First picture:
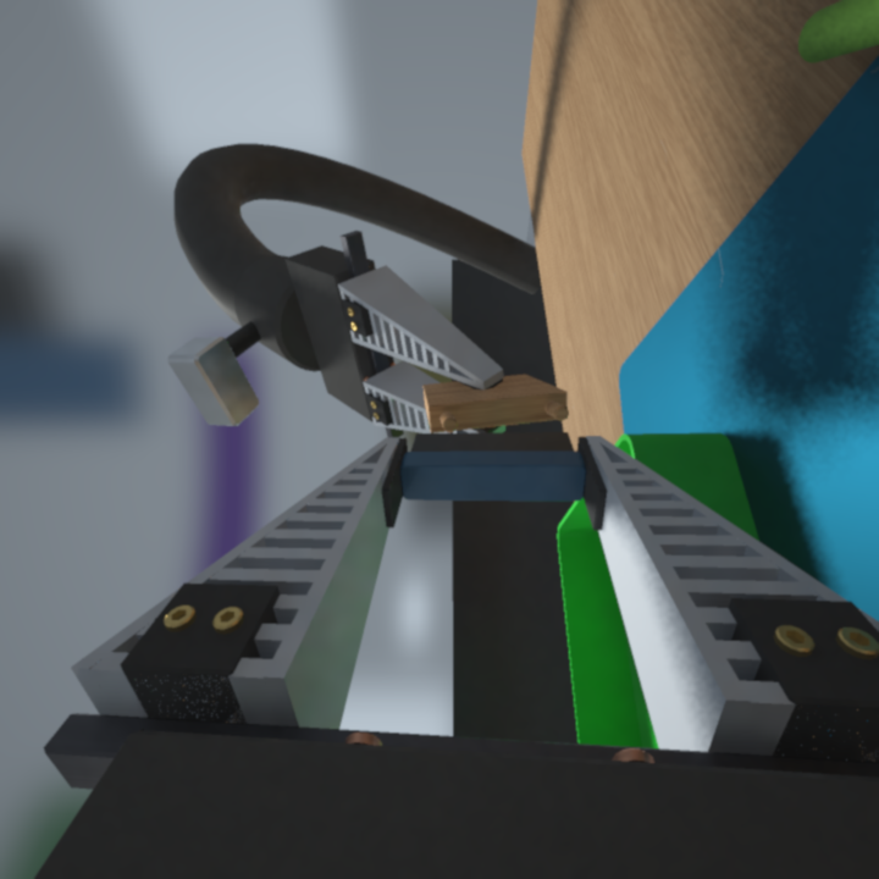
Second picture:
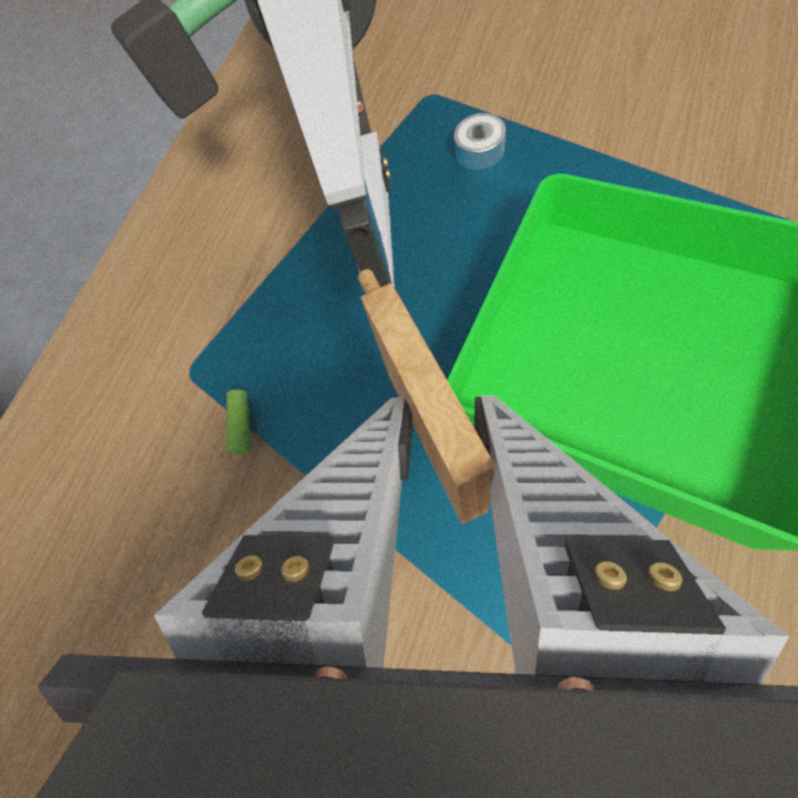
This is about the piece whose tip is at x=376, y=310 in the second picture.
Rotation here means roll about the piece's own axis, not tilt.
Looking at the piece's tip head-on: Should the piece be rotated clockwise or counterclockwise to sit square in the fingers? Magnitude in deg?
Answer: 4 degrees counterclockwise
